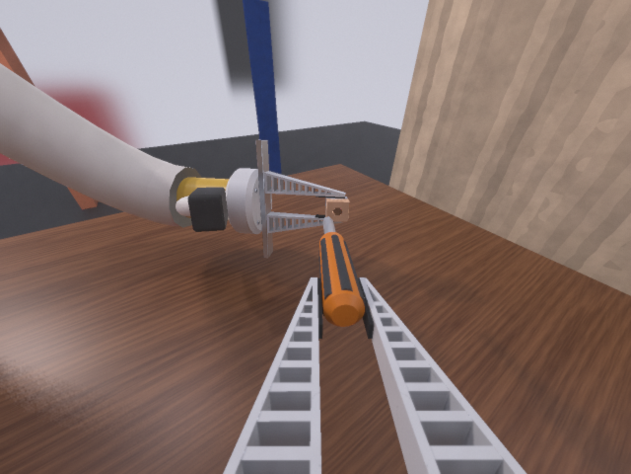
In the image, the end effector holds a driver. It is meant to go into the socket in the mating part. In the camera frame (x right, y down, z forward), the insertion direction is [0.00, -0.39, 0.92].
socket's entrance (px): x=337, y=211
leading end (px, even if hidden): x=327, y=220
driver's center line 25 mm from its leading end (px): x=329, y=231
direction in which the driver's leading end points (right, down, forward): [-0.01, -0.38, 0.93]
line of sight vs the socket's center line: 18 deg
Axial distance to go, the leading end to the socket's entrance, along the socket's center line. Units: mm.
Unclear from this far: about 25 to 50 mm. A closer look would settle it.
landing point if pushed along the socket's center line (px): x=326, y=210
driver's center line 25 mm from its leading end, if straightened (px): x=329, y=231
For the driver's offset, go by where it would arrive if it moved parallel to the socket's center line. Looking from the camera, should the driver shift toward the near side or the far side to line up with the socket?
Far side
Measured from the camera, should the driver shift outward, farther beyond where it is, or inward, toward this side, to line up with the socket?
Outward
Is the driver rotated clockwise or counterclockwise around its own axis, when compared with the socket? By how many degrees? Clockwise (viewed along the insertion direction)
Can't tell exactly from this view: somewhere between 12 deg counterclockwise and 41 deg counterclockwise. A closer look or another angle would help.
